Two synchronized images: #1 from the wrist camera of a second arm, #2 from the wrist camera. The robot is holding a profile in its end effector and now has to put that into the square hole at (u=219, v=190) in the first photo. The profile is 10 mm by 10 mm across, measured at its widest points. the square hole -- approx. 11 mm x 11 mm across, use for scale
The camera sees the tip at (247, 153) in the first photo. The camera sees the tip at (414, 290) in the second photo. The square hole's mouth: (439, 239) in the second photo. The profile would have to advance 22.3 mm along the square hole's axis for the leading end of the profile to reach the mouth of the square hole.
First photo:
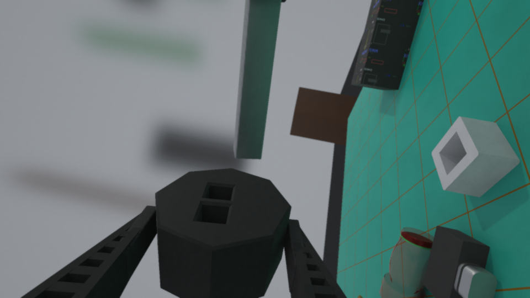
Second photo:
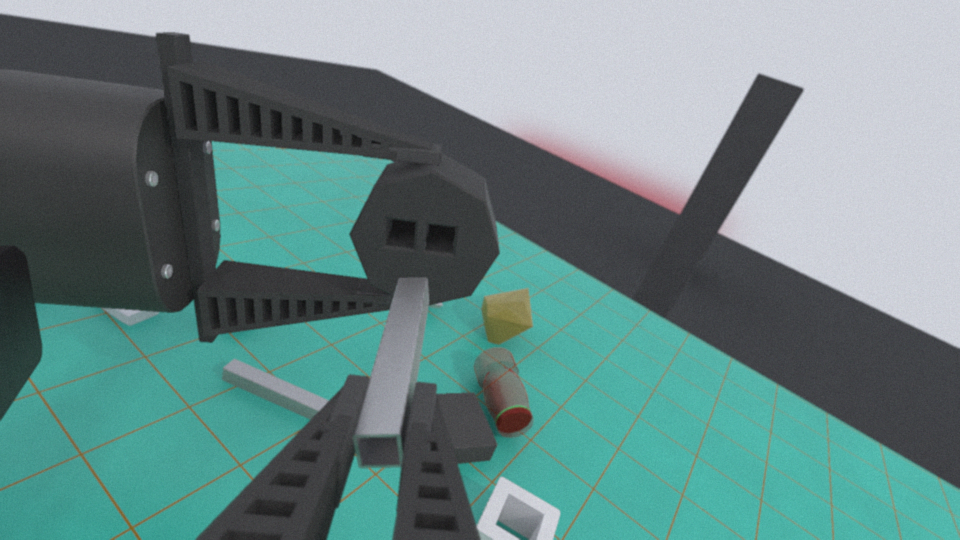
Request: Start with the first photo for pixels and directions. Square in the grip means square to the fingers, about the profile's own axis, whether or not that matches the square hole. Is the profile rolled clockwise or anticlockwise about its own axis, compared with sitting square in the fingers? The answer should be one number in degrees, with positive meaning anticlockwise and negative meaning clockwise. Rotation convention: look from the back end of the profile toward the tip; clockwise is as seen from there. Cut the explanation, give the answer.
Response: 9
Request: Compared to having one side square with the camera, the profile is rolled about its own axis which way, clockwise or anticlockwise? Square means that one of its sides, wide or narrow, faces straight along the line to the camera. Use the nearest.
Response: anticlockwise
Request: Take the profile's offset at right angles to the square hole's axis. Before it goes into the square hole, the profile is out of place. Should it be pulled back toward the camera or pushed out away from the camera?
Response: Pushed out
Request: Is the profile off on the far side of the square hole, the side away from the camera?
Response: No
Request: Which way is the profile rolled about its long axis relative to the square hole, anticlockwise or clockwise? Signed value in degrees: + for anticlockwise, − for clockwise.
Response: 9
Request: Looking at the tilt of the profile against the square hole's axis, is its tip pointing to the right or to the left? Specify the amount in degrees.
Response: 0°
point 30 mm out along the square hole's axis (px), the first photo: (223, 126)
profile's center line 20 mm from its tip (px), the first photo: (252, 102)
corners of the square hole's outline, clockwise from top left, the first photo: (209, 183), (233, 185), (230, 199), (204, 196)
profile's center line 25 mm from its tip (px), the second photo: (405, 331)
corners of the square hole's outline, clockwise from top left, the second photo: (426, 224), (456, 228), (452, 254), (424, 251)
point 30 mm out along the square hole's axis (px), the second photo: (434, 276)
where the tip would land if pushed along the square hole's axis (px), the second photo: (420, 262)
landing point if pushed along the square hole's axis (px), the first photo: (242, 201)
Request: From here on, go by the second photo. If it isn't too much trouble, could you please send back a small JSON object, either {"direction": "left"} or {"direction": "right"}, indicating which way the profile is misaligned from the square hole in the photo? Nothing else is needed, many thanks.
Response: {"direction": "left"}
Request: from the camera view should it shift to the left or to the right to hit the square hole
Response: to the right
